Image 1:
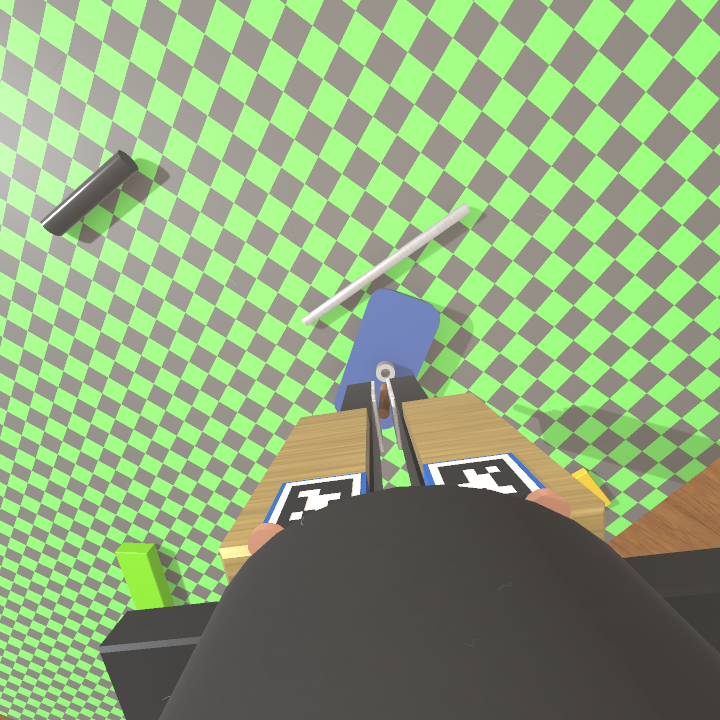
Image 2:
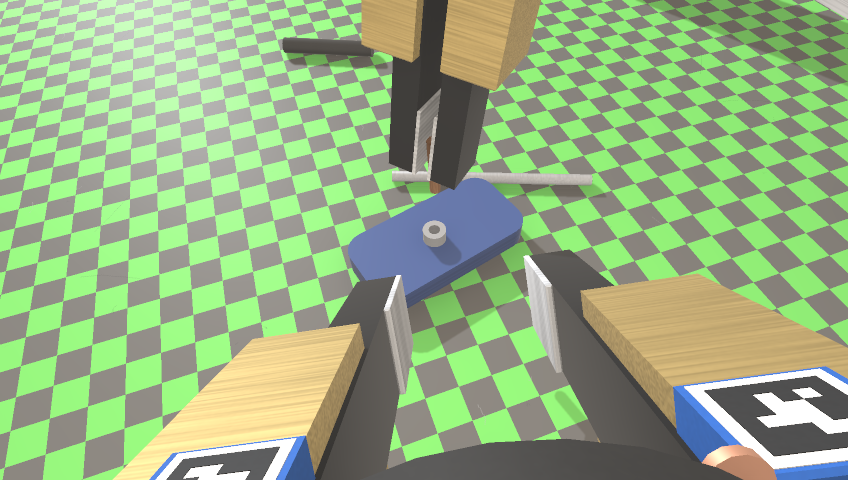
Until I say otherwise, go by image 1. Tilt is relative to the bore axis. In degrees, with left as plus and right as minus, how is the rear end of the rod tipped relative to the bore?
+1.9°
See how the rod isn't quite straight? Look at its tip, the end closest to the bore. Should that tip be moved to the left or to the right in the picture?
Left
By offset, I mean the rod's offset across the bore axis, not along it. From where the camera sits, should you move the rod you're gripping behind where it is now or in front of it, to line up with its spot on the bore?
Behind
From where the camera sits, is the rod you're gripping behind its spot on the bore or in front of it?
In front
